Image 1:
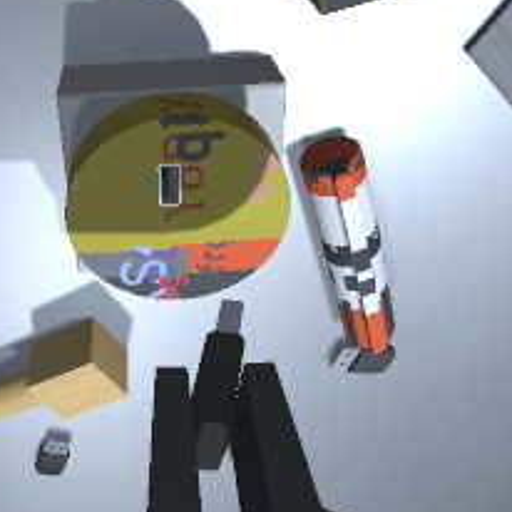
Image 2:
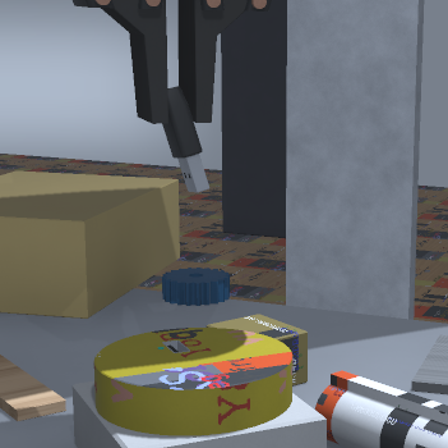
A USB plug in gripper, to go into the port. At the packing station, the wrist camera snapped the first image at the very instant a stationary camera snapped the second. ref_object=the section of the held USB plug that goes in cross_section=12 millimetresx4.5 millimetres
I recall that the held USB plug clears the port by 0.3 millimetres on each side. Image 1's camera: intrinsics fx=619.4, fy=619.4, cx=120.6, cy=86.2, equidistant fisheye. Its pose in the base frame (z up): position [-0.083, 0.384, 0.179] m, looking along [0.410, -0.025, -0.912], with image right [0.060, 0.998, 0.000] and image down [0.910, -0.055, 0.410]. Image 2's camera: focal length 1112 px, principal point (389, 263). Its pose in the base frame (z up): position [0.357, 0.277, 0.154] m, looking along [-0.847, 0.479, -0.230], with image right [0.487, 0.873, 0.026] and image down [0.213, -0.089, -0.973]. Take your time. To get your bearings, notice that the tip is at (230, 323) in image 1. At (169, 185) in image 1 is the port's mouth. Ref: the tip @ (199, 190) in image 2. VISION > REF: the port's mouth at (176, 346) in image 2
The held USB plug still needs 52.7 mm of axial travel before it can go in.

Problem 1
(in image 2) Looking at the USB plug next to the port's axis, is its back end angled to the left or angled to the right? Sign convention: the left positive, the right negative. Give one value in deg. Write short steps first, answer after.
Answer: Tip at (199, 190)
30 mm back along its center line: (171, 101)
If it were straight, that would be at (197, 98)
The difference has a component of 26.9 px to the left
At about 3.14 px/mm, that's 26.9 / 3.14 = 8.6 mm
Its back end leans asin(8.6 / 30) = 17° that way, so its tip points to the right
So: 17

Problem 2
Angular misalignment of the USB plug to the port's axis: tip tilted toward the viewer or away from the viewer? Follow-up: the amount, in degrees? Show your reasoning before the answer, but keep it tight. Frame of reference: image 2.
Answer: If it were straight, the USB plug would be seen about 80° from end-on
It's seen about 84° from end-on
Its back end leans 84 - 80 = 4° away from the viewer, so its tip points toward the viewer
So: toward, 4 degrees

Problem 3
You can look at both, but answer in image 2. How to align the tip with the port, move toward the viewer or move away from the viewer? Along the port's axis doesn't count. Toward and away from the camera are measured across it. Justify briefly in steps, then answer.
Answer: Image 2: tip at (199, 190), port at (176, 346)
Image 1: tip at (230, 323), port at (169, 185)
Let g be the gap along the axis, d the offset away from image 2's camera, and s the offset to the right in image 2
s ≈ 8.3 mm
In image 2 it looks 51.1 mm out along the axis: 0.95 g + 0.3 d = 51.1
In image 1 it looks 29.7 mm out along the axis: 0.55 g - 0.76 d + 0.33 s = 29.7
Solving: g = 52.9 mm, d = 2.8 mm
So: toward

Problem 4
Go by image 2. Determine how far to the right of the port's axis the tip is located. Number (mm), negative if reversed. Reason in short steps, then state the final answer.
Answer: Tip at (199, 190), port at (176, 346)
Gap along the axis ≈ 52.7 mm
Pushed straight in, it lands at (201, 343)
Its miss has a component of 25.0 px to the right
Scale that way ≈ 3.0 px/mm
Offset = 25.0 / 3.0 = 8.3 mm
So: 8.3
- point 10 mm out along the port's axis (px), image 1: (172, 206)
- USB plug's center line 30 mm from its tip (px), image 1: (208, 428)
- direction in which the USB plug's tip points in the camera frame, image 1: [0.26, -0.27, 0.93]
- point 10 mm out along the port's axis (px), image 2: (175, 318)
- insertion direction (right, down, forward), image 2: [-0.03, 0.97, 0.23]
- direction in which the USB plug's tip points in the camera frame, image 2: [0.27, 0.94, 0.21]
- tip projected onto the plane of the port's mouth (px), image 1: (202, 182)
